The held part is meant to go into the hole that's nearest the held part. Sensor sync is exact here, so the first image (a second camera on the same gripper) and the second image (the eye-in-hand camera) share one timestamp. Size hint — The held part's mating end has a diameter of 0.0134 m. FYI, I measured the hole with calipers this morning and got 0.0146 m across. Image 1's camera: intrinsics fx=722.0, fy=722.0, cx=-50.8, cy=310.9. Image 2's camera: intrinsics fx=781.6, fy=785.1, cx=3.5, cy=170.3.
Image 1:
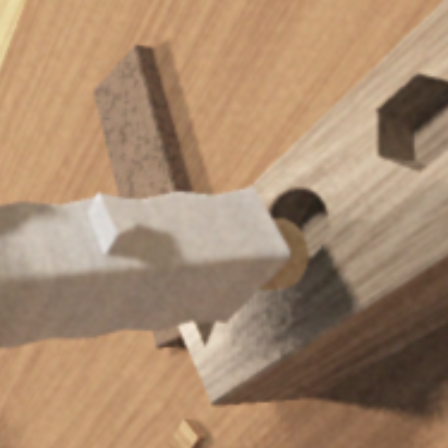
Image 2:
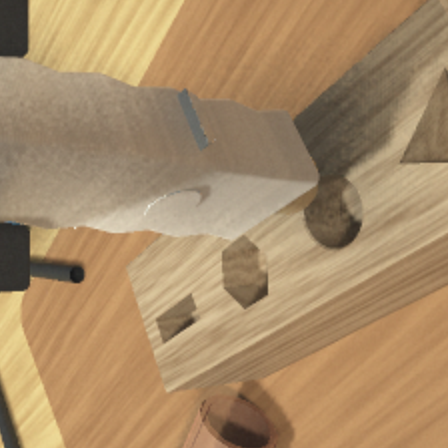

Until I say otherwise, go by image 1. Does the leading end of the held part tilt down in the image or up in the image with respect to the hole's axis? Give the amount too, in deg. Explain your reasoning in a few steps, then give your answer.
Leading end at (282, 253)
50 mm back along its center line: (44, 275)
If it were straight, that would be at (65, 245)
The difference has a component of 32.9 px down in the image
At about 5.96 px/mm, that's 32.9 / 5.96 = 5.5 mm
Its rear end leans asin(5.5 / 50) = 6° that way, so its leading end points up in the image
=> up, 6°
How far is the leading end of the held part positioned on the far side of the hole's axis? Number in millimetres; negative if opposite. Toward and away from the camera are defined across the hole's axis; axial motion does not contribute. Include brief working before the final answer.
Image 1: leading end at (282, 253), hole at (294, 225)
Image 2: leading end at (290, 180), hole at (330, 211)
Let g be the gap along the axis, d the offset away from image 1's camera, and s the offset downward in image 1
s ≈ 5.6 mm
In image 1 it looks 1.4 mm out along the axis: 0.64 g + 0.77 d - 0.02 s = 1.4
In image 2 it looks 6.9 mm out along the axis: 0.68 g - 0.72 d - 0.15 s = 6.9
Solving: g = 7.2 mm, d = -4.0 mm
=> -4.0
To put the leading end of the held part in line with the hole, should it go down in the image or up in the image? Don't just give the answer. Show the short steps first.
Leading end at (282, 253), hole at (294, 225)
Gap along the axis ≈ 7.2 mm
Pushed straight in, it lands at (309, 254)
Its miss has a component of 28.5 px down in the image
Scale that way ≈ 5.08 px/mm
Offset = 28.5 / 5.08 = 5.6 mm
=> up
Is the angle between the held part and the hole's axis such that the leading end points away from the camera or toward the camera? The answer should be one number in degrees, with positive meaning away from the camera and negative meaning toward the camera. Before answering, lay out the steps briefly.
Leading end at (282, 253)
50 mm back along its center line: (44, 275)
If it were straight, that would be at (65, 245)
The difference has a component of 22.1 px away from the camera
At about 3.29 px/mm, that's 22.1 / 3.29 = 6.7 mm
Its rear end leans asin(6.7 / 50) = 8° that way, so its leading end points toward the camera
=> -8
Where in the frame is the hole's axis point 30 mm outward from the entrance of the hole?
(179, 218)
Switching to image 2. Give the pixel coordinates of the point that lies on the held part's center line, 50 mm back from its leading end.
(97, 156)
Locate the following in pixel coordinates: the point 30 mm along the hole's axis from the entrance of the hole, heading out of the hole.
(210, 216)
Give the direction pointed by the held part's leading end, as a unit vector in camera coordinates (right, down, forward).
[0.83, 0.09, 0.55]
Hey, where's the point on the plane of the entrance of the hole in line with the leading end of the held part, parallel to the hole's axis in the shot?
(317, 180)
